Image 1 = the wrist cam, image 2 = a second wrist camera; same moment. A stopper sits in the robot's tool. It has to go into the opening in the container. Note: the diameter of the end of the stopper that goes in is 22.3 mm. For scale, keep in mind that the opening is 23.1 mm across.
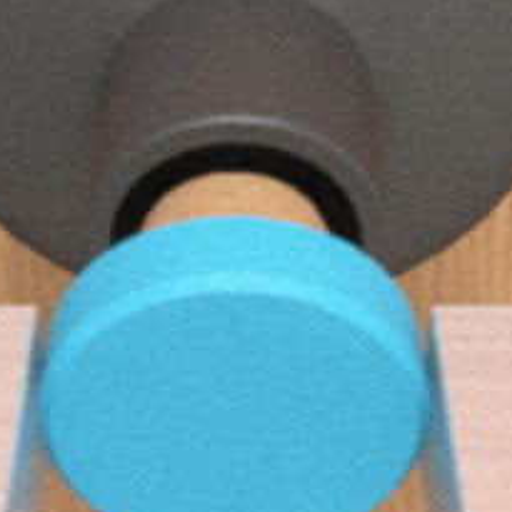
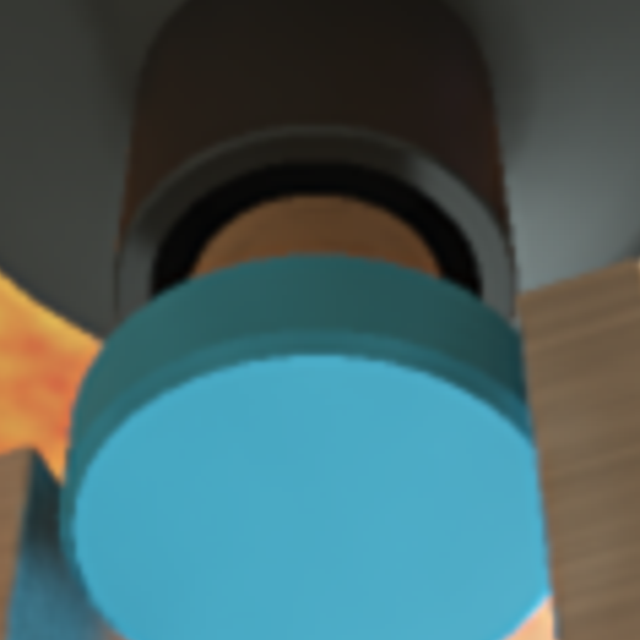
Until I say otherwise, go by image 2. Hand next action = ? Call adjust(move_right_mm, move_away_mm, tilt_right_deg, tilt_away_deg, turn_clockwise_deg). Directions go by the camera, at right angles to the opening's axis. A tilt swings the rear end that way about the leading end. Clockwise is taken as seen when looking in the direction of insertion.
adjust(-0.1, 0.3, 0, 0, 0)
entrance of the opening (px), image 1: (236,246)
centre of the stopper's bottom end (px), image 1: (234,249)
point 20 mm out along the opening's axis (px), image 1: (235,399)
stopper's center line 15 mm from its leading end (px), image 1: (234,361)
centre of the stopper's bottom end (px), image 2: (316,298)
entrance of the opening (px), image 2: (315,299)
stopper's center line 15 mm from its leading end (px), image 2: (316,448)
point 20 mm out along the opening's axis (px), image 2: (316,503)
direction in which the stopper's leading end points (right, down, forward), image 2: [0.00, -0.65, 0.76]
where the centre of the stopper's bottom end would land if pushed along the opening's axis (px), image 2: (316,296)
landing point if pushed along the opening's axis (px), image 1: (234,248)
